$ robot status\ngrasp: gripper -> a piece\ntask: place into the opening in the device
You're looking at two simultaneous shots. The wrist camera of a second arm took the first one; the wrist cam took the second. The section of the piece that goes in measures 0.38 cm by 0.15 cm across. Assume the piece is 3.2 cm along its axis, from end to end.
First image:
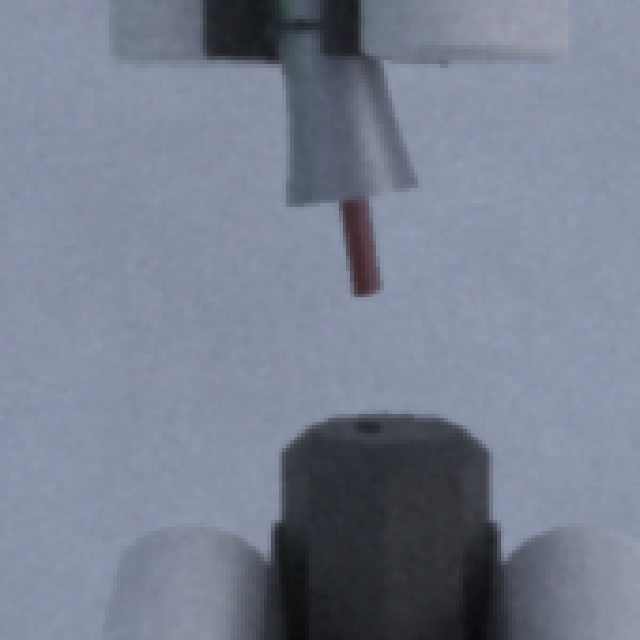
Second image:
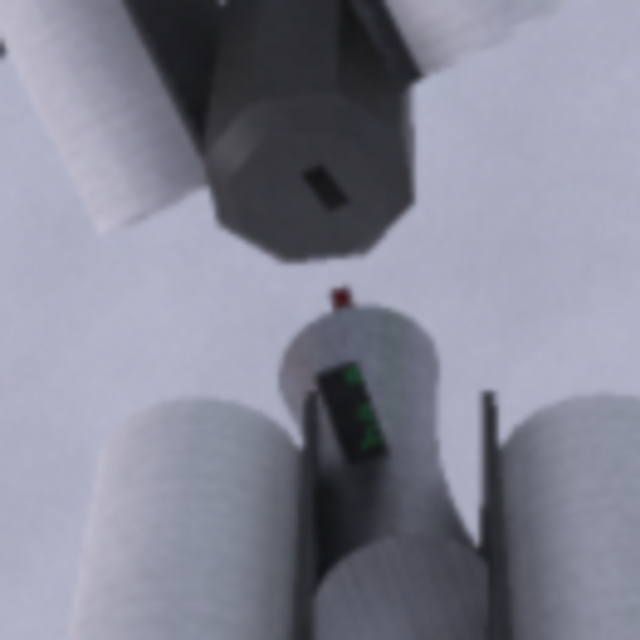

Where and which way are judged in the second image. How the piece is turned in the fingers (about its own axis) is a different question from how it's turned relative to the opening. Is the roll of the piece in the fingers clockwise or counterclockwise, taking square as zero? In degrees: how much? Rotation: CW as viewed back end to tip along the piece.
Hard to tell from this view: probably between 10 degrees counterclockwise and 39 degrees counterclockwise. A closer look or another angle would help.
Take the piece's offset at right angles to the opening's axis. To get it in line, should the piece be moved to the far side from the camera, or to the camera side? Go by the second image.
To the camera side, 3.0 mm.
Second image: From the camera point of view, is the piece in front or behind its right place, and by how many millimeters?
Behind, 3.0 mm
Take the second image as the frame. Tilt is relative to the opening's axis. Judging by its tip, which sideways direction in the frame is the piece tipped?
Left
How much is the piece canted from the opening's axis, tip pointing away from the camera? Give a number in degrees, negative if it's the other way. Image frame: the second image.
5
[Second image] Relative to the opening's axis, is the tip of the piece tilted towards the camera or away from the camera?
away
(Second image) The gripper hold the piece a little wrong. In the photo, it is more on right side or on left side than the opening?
Right side
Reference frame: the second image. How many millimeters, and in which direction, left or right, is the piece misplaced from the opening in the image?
1.9 mm, right
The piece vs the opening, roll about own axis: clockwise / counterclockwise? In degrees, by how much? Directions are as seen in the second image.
Hard to tell from this view: somewhere between 41 degrees clockwise and 12 degrees clockwise. A closer look or another angle would help.
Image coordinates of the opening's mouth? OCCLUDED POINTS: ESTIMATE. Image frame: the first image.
[367, 427]
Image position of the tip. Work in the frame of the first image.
[368, 294]
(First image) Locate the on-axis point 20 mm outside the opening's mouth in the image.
[367, 186]
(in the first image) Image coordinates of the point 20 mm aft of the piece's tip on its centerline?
[331, 60]
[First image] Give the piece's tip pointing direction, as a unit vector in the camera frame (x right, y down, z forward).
[0.15, 0.99, 0.04]
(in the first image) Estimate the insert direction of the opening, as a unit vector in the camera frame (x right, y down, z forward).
[0.00, 1.00, 0.05]
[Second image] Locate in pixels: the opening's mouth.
[325, 188]
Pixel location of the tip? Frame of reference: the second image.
[345, 306]
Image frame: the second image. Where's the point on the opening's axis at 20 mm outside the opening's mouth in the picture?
[317, 356]
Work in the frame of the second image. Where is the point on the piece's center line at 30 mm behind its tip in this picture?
[402, 587]
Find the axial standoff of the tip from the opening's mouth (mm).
10.7 mm
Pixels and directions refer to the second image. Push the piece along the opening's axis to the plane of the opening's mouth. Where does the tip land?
[348, 219]
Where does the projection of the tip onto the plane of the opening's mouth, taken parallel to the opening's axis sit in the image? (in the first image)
[368, 419]
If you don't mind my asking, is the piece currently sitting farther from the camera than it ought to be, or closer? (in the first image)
farther
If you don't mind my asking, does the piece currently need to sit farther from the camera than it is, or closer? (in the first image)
closer
